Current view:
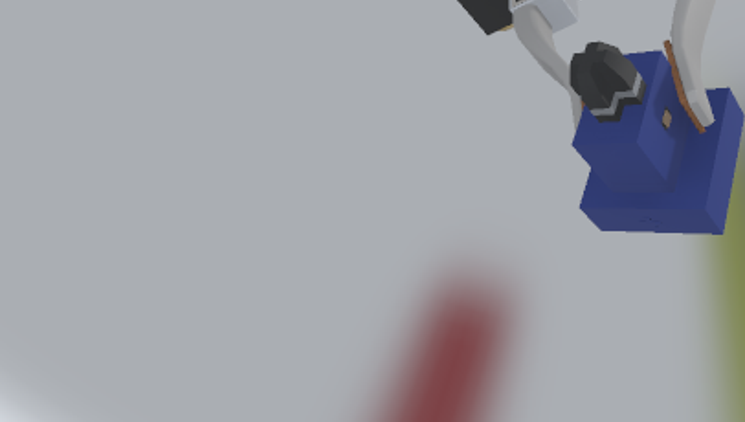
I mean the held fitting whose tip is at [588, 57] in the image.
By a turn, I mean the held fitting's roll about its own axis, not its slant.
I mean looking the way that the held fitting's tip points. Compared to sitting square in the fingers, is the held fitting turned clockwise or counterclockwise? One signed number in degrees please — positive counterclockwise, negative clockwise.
+24
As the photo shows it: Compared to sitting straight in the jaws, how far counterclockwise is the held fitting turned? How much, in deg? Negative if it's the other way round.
-24
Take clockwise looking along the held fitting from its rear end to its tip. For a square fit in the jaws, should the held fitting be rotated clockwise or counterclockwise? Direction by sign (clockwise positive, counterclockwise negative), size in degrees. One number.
+24
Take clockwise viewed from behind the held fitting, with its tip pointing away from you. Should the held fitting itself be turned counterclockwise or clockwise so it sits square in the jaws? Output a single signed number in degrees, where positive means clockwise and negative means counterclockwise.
+24
